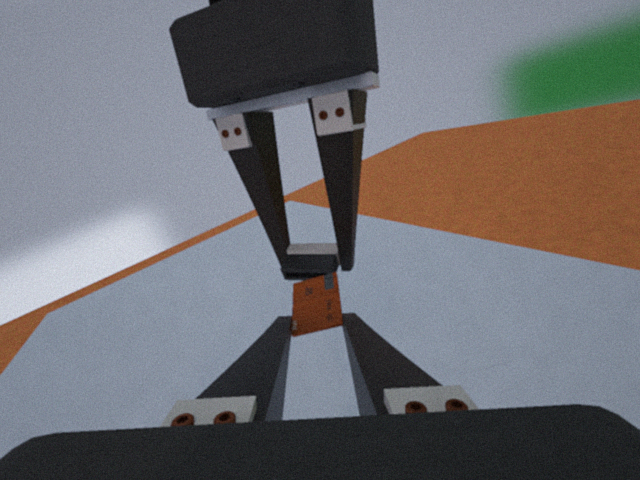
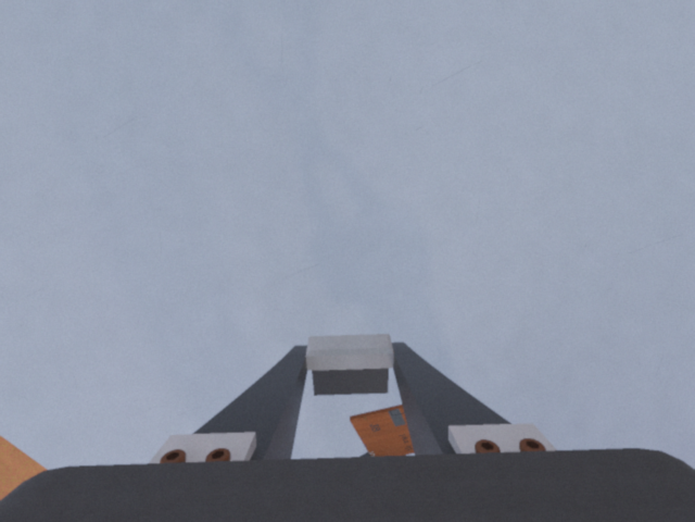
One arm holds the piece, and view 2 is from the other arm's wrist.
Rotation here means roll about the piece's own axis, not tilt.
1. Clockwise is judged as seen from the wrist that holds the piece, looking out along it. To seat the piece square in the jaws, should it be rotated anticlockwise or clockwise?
clockwise
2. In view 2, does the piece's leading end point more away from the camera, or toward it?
toward
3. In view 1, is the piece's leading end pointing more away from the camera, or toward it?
away
